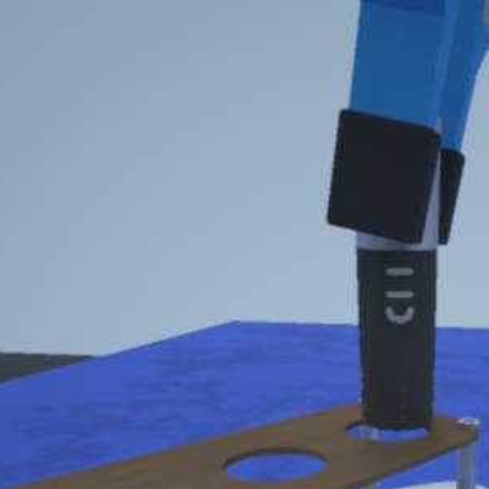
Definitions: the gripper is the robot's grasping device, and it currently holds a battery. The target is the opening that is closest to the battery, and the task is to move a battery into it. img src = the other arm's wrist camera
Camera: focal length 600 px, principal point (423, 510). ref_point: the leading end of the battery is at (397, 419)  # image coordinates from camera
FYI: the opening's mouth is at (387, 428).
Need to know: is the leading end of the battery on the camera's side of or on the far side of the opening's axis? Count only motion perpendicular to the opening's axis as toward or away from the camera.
far side
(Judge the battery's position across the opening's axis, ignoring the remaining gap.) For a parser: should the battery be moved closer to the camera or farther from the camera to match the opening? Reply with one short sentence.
It should be moved closer to the camera.
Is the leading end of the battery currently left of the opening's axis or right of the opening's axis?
right
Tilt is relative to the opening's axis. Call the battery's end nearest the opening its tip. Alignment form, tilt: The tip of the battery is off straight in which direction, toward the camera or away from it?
The tip is off straight by 3.9° away from the camera.
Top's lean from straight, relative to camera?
3.9° toward the camera.
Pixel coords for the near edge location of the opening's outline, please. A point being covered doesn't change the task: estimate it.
(387, 440)
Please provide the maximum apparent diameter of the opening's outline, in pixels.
85
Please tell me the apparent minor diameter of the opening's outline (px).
24
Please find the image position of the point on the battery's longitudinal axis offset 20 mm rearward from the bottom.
(397, 339)
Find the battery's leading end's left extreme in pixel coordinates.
(361, 419)
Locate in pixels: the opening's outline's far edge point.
(387, 416)
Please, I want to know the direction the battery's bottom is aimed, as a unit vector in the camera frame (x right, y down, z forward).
[-0.02, 0.89, 0.46]
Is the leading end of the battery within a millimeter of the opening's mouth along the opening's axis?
yes
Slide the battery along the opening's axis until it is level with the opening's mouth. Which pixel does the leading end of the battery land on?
(397, 422)
